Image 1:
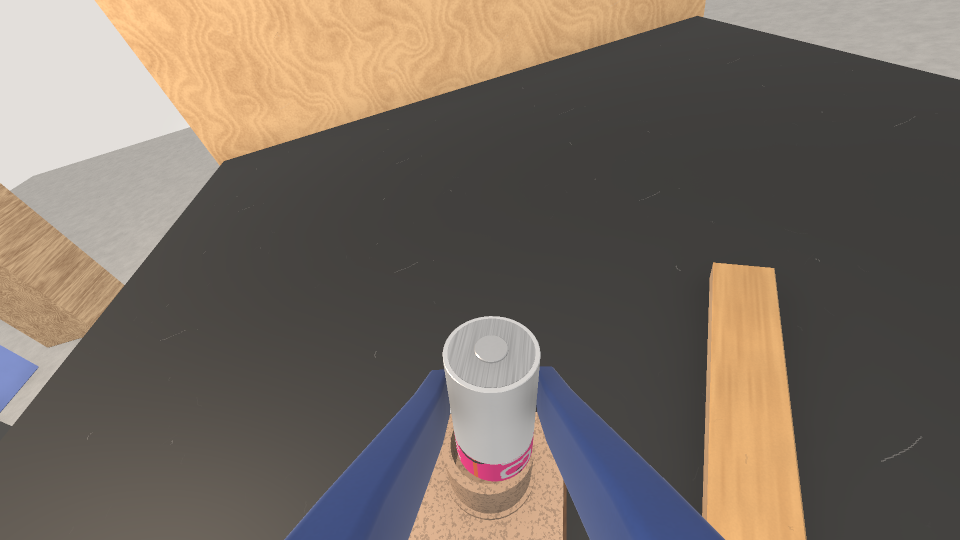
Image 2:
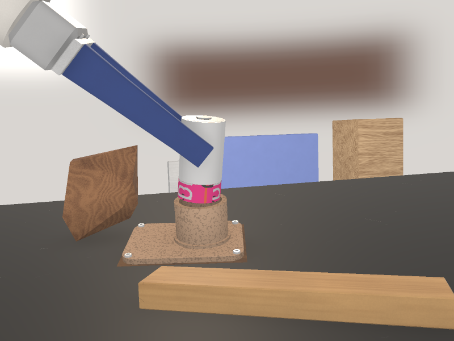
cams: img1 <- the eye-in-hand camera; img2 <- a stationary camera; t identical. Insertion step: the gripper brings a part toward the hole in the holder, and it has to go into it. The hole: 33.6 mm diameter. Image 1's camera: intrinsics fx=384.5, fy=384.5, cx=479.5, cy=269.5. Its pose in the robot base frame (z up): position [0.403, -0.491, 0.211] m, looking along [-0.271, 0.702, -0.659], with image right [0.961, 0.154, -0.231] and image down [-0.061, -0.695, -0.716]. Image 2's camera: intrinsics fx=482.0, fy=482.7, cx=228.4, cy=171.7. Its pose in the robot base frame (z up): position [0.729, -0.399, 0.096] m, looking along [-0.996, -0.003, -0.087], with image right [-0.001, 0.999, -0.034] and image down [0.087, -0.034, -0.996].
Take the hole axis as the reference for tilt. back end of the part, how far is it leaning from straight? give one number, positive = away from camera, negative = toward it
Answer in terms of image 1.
+6.2°
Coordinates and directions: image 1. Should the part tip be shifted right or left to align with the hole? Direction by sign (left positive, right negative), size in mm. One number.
+2.8
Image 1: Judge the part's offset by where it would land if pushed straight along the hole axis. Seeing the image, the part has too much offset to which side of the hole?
The right
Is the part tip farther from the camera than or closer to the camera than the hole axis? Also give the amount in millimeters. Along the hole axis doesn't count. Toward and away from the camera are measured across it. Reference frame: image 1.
closer, 1.4 mm
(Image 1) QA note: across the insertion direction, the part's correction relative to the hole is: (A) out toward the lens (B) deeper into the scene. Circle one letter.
B
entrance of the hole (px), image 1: [488, 442]
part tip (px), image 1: [494, 442]
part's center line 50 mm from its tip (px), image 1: [491, 370]
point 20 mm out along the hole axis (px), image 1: [486, 422]
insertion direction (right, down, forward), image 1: [0.04, 0.71, 0.70]
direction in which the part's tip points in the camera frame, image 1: [0.04, 0.79, 0.62]
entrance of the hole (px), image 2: [200, 199]
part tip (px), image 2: [198, 196]
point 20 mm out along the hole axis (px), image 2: [199, 175]
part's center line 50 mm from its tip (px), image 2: [202, 133]
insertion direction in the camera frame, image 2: [0.03, 0.96, 0.28]
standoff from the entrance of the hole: 3.6 mm
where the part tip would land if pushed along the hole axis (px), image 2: [199, 201]
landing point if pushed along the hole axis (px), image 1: [494, 445]
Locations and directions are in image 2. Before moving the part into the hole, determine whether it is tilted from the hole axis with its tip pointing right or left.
left
